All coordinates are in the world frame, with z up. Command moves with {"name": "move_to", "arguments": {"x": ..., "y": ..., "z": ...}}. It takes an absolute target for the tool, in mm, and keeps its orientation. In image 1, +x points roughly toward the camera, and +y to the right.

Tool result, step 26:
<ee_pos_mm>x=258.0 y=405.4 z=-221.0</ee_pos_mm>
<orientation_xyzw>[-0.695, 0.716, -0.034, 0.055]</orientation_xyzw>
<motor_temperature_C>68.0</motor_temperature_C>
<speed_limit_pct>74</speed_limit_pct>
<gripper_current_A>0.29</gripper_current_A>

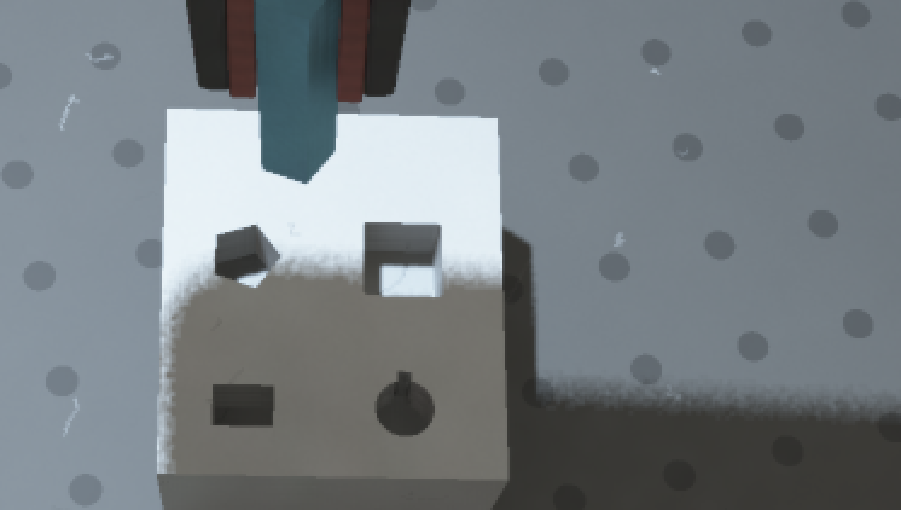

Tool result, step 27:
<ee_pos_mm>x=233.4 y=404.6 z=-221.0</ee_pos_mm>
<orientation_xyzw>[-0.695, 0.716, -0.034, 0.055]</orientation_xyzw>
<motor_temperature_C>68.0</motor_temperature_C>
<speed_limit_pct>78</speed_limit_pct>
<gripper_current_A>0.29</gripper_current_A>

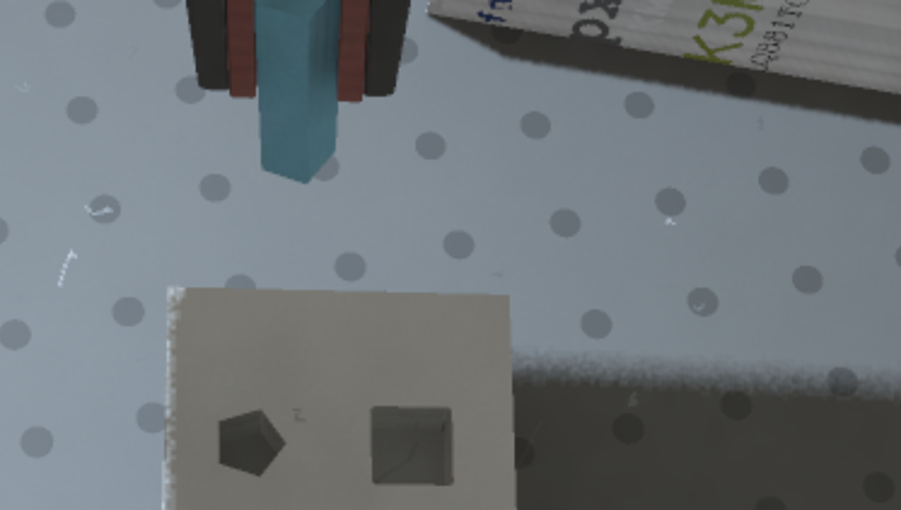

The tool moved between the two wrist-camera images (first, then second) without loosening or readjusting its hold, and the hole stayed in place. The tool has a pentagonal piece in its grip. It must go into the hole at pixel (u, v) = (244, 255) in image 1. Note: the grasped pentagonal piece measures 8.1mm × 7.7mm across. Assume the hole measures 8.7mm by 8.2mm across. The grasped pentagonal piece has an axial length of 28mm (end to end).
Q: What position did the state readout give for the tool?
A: x=233.4 y=404.6 z=-221.0
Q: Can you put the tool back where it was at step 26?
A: {"name": "move_to", "arguments": {"x": 258.0, "y": 405.4, "z": -221.0}}
